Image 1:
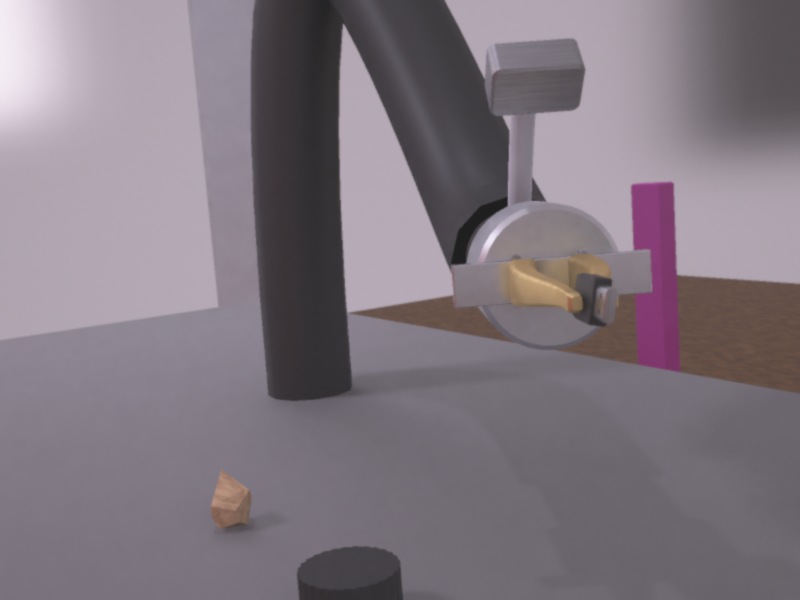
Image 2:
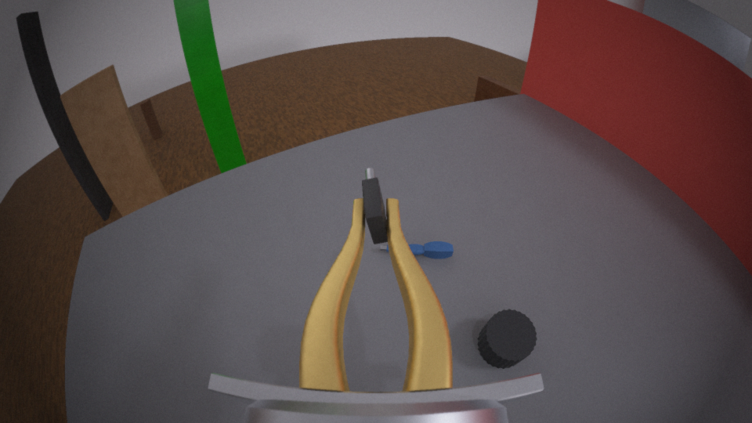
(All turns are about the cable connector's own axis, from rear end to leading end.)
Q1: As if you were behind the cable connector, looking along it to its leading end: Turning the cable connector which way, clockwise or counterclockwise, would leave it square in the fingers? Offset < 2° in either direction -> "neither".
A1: Clockwise

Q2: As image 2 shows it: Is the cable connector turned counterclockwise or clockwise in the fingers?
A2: Counterclockwise

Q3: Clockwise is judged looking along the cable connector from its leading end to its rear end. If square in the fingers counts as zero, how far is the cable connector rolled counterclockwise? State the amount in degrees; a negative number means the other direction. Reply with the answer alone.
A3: -10.7

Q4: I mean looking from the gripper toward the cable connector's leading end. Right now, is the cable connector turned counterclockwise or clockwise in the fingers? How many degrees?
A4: Counterclockwise, 10.7°
